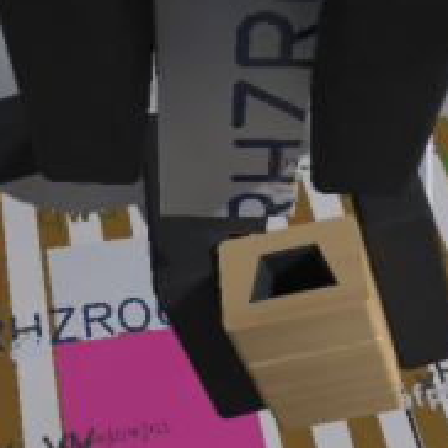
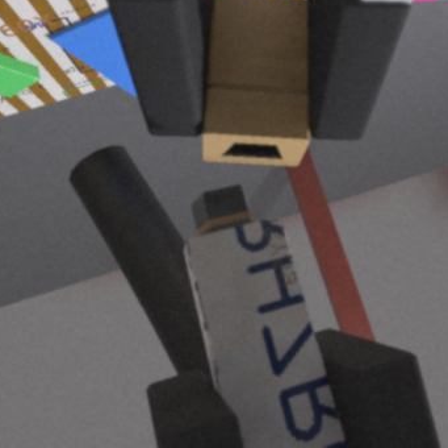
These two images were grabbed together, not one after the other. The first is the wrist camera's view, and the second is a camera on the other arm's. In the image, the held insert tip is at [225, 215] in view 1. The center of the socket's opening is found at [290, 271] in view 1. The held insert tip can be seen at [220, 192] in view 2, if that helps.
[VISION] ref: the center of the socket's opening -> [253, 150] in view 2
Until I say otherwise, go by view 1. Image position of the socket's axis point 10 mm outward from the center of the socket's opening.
[266, 212]
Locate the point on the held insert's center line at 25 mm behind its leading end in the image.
[234, 26]
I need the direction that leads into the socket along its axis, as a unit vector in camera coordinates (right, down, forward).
[0.24, 0.60, 0.76]
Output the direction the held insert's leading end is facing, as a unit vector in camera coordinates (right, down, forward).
[-0.06, 0.62, 0.78]
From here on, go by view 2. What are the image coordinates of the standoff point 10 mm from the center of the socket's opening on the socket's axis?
[251, 219]
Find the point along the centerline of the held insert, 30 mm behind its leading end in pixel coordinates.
[282, 435]
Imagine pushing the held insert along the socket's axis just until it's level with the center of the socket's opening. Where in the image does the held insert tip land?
[222, 141]
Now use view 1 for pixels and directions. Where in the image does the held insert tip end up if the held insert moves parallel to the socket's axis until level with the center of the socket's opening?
[244, 256]
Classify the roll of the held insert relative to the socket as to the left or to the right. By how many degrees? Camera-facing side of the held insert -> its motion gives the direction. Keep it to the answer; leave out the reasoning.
left, 3°
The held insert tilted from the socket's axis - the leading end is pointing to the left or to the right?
left
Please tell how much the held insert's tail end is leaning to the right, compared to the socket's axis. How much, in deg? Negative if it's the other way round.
+16
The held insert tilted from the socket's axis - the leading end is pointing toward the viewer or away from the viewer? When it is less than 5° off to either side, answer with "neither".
away
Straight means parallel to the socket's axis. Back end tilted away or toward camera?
toward
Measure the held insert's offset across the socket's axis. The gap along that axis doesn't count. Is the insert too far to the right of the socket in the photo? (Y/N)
N
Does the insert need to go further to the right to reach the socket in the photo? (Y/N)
Y
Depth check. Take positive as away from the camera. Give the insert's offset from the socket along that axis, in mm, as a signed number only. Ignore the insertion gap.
+4.0
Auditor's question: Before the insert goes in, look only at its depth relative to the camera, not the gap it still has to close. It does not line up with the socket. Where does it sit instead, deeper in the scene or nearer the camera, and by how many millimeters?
Deeper in the scene, 4.0 mm
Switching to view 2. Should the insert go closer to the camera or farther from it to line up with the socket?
Farther
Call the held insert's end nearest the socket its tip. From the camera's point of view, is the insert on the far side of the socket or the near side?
The near side
